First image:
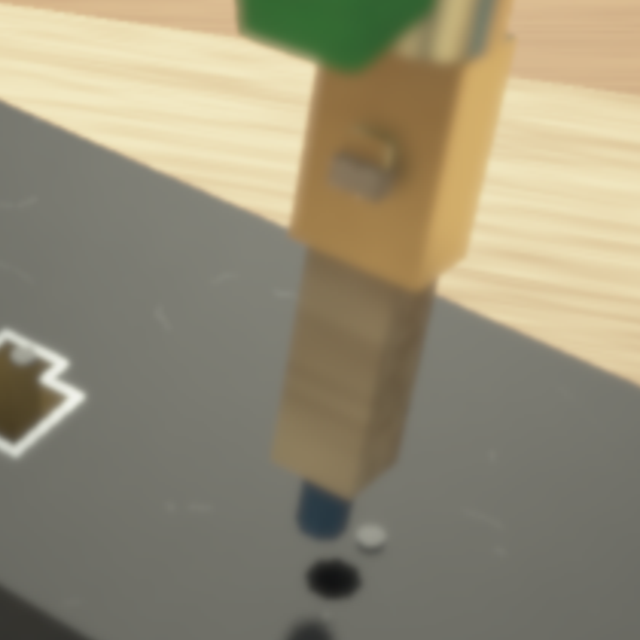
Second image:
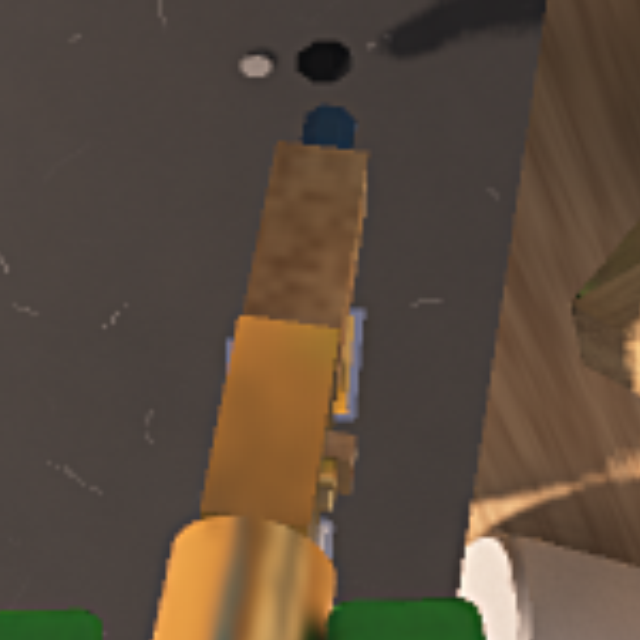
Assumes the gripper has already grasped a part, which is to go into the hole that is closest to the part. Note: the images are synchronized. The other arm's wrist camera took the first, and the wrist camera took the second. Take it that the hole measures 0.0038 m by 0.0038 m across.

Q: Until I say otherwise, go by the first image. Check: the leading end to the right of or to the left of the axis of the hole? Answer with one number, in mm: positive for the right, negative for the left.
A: -1
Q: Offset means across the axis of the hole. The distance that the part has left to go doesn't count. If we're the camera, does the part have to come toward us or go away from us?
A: toward us
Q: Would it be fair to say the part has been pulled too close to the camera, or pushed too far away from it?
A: pushed
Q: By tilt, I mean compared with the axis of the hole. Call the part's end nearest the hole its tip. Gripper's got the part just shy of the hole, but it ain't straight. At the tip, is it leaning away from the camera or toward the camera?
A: Toward
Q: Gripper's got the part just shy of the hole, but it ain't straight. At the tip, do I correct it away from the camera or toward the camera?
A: Away
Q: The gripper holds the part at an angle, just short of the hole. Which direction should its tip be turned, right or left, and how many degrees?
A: Right, 5.2 degrees
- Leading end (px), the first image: (320, 526)
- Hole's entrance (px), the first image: (333, 579)
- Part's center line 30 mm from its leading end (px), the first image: (402, 117)
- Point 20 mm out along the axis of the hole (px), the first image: (353, 365)
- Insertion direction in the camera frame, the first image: [0.04, 0.67, 0.74]
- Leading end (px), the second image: (330, 122)
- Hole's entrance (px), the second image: (325, 61)
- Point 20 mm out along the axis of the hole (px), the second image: (352, 281)
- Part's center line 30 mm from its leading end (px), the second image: (267, 486)
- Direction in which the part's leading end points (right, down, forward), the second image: [0.25, -0.65, 0.72]
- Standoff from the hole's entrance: 5 mm
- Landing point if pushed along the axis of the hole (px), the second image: (325, 76)
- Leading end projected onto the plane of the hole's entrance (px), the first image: (317, 570)
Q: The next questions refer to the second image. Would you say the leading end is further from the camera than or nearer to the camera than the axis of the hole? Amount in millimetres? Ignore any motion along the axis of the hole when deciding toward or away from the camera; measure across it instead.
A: Further, 1 mm
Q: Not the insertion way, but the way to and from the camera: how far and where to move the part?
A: 1 mm closer to the camera
